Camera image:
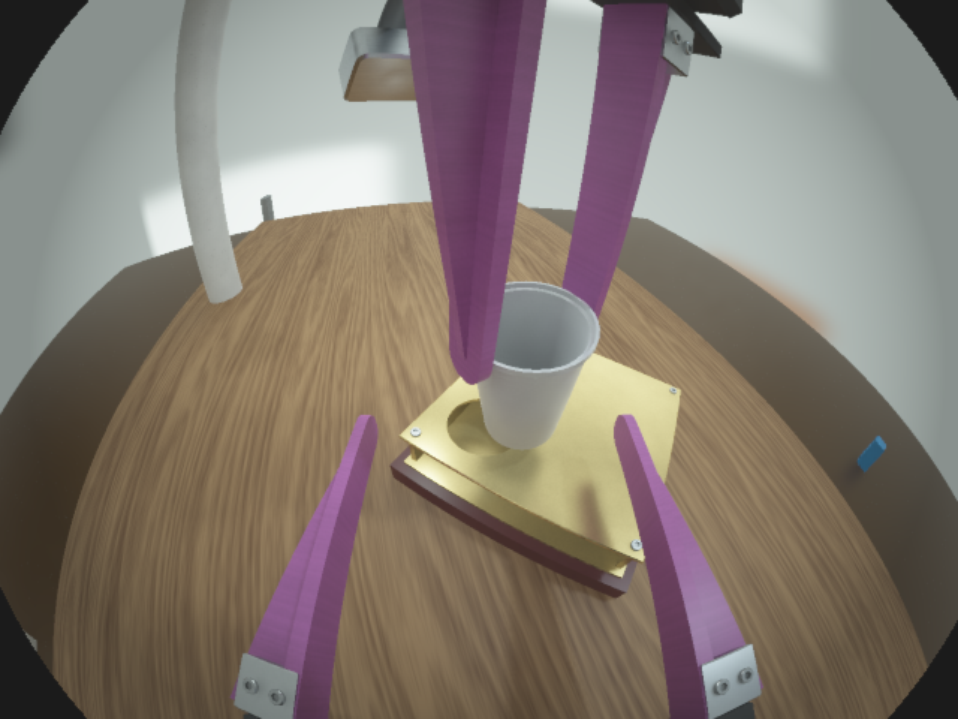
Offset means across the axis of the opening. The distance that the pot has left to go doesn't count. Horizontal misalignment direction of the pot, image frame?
right
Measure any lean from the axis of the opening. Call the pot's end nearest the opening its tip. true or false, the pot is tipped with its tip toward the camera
false
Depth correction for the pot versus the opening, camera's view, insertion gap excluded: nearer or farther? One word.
farther
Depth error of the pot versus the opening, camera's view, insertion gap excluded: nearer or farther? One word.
nearer
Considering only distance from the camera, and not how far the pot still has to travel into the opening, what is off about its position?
It is too close to the camera
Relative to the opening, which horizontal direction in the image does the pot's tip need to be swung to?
Left
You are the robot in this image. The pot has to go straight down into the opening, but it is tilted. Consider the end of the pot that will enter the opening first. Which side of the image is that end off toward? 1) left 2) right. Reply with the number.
2
